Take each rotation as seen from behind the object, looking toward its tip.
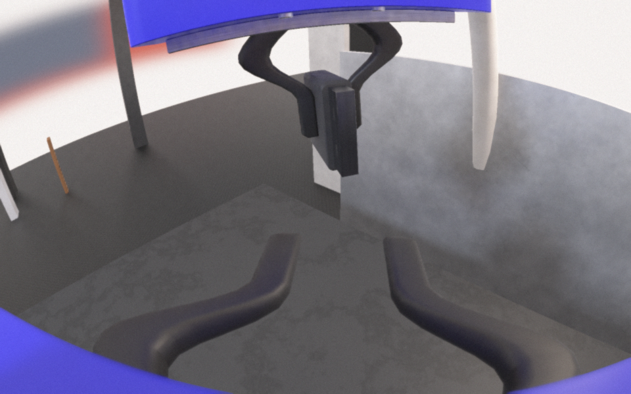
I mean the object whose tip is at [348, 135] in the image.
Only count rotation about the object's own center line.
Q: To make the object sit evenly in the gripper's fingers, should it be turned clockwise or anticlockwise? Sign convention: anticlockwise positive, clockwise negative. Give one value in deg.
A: -1
